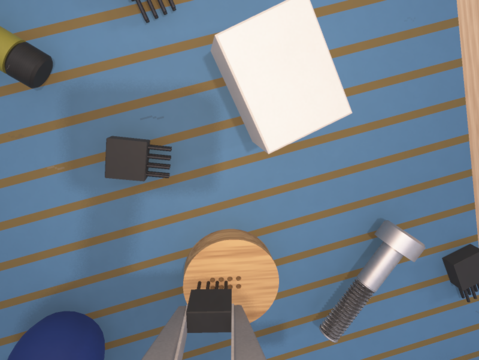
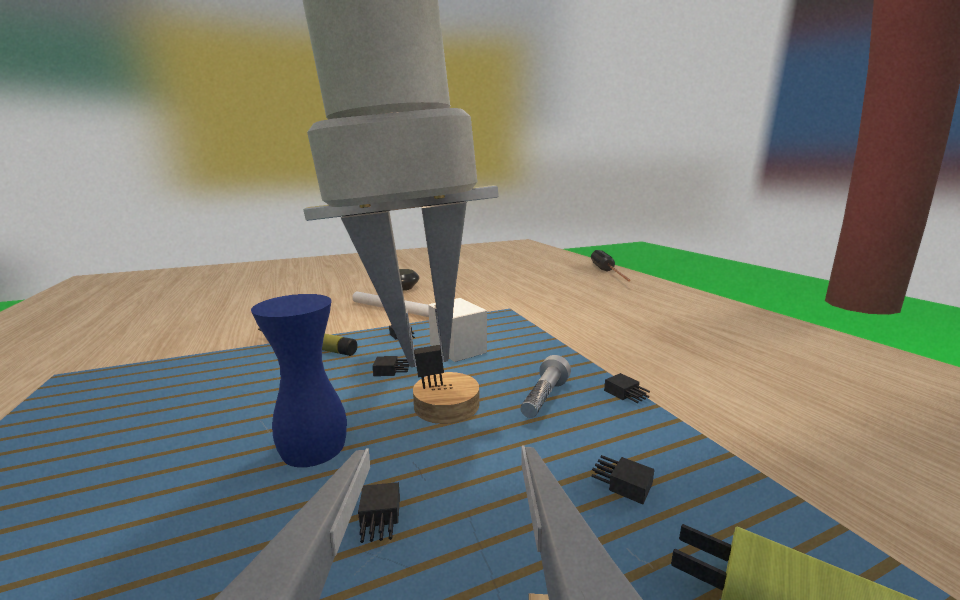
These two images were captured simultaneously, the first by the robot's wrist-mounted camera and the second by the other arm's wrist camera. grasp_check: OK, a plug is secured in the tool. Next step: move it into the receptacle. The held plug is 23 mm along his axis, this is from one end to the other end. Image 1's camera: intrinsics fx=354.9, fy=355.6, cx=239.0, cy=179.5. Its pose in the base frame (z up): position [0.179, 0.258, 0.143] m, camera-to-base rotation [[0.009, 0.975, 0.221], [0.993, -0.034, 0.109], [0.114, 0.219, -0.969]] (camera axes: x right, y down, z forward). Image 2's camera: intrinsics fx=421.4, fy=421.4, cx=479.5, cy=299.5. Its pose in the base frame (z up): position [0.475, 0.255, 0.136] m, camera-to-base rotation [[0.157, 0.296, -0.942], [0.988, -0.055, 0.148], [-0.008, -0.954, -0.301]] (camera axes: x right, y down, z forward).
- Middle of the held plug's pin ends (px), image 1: (213, 286)
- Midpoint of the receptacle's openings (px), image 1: (225, 283)
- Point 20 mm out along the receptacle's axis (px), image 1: (229, 312)
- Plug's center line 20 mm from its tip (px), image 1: (209, 316)
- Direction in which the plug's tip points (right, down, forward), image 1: [-0.02, -0.22, 0.97]
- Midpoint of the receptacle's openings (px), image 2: (441, 387)
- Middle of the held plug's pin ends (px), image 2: (433, 385)
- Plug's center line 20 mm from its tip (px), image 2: (428, 354)
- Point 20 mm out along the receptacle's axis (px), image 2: (440, 356)
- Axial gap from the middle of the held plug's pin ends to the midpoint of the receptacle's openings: 1.7 mm
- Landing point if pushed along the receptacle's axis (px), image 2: (433, 387)
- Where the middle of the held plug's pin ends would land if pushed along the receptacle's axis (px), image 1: (212, 284)
